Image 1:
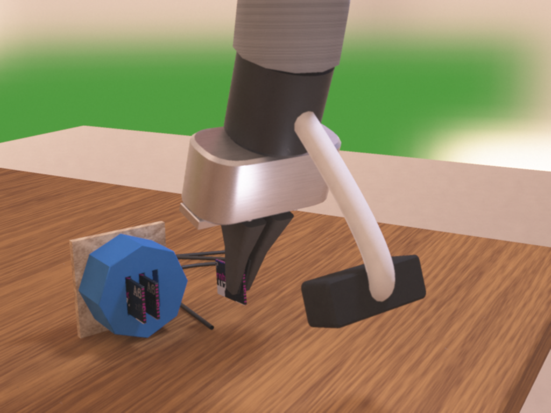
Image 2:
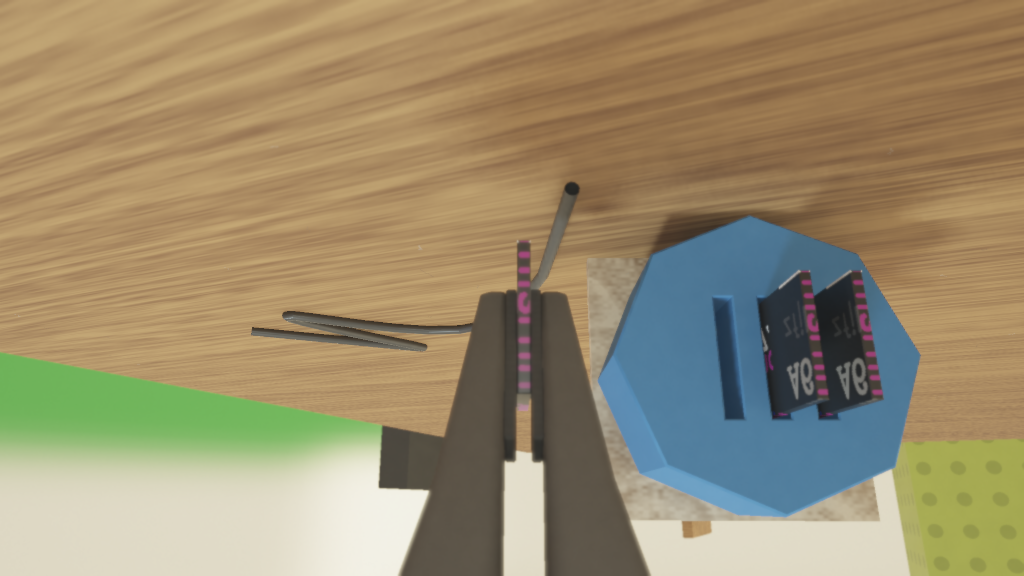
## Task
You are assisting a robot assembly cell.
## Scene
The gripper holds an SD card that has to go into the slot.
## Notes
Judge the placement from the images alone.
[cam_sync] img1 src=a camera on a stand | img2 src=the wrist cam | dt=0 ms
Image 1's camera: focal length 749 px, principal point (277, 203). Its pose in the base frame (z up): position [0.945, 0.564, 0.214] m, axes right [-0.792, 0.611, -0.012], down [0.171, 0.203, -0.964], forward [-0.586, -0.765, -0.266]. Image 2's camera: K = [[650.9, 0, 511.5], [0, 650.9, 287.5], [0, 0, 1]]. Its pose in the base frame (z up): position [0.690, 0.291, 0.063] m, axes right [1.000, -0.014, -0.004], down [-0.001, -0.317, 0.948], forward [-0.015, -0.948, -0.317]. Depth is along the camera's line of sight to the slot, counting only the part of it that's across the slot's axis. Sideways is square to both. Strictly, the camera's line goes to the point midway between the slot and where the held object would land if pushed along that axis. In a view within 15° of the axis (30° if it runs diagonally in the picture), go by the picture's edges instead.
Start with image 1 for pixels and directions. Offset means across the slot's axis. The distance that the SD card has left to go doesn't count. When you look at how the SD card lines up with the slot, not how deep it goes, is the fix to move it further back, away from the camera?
No
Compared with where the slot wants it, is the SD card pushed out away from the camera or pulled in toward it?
Pushed out
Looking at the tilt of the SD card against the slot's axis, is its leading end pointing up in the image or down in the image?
down
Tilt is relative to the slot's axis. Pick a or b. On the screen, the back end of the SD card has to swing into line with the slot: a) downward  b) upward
a
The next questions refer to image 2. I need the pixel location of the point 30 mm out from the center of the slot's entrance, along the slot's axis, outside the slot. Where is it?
(783, 316)
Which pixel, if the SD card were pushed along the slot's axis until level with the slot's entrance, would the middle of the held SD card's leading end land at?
(522, 356)
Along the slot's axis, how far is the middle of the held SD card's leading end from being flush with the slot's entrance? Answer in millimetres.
6 mm
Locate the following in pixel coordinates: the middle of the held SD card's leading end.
(522, 349)
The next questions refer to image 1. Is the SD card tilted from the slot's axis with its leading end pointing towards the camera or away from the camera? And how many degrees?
away, 2°
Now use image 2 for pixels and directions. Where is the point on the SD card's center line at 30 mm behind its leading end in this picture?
(523, 317)
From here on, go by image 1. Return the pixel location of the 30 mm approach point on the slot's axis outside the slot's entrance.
(179, 303)
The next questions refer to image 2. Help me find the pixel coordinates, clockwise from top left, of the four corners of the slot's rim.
(713, 297), (731, 297), (745, 418), (725, 418)
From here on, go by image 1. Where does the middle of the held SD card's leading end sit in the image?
(217, 276)
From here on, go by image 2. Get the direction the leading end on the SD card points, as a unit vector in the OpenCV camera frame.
[0.01, 0.26, 0.97]
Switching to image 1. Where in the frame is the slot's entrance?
(156, 288)
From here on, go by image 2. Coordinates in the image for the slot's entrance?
(728, 355)
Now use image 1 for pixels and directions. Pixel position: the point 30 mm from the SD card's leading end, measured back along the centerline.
(242, 286)
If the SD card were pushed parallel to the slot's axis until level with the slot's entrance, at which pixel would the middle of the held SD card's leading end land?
(212, 273)
